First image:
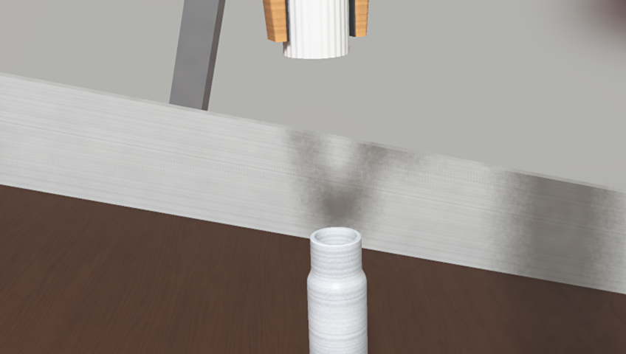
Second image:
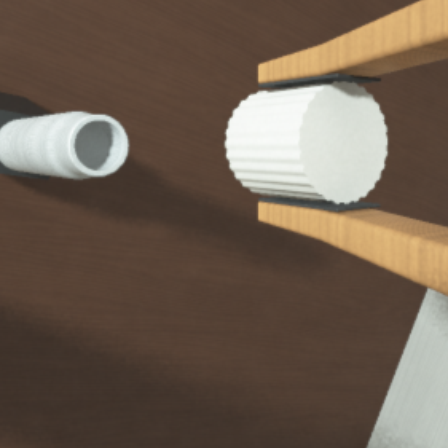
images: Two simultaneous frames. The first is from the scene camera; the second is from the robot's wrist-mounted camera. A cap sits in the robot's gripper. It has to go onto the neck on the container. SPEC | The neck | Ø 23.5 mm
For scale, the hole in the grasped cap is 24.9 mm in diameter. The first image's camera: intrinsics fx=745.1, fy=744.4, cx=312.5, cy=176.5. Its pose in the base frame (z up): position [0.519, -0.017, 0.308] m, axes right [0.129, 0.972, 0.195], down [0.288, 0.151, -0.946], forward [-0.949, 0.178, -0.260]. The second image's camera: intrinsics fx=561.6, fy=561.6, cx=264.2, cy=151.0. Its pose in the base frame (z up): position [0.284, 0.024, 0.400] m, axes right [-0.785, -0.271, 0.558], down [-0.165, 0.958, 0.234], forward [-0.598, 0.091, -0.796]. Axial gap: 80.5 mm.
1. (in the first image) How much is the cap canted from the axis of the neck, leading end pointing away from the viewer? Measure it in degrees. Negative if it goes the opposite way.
1
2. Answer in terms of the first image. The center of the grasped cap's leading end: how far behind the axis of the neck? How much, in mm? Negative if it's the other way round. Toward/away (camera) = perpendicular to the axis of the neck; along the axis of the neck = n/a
17.4
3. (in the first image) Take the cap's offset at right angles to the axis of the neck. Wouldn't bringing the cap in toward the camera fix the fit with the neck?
Yes
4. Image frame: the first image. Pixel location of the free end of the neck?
[335, 235]
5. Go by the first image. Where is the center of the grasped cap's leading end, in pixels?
[316, 53]
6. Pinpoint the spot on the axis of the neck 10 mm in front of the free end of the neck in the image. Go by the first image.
[335, 215]
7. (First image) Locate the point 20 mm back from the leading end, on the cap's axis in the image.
[315, 7]
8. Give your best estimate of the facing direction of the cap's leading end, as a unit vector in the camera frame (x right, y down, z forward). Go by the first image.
[0.03, 0.95, 0.31]
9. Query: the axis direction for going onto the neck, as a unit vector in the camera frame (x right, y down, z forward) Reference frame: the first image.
[0.03, 0.96, 0.29]
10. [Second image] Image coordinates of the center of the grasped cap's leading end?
[269, 143]
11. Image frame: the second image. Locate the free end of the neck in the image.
[99, 145]
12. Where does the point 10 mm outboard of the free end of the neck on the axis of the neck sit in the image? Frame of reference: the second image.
[110, 145]
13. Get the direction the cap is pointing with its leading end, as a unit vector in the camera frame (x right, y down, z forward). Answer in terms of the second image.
[-0.59, -0.01, 0.81]
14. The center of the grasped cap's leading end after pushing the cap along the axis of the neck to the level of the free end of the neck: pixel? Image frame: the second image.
[145, 143]
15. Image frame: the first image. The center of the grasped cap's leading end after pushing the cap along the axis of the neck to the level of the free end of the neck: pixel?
[321, 222]
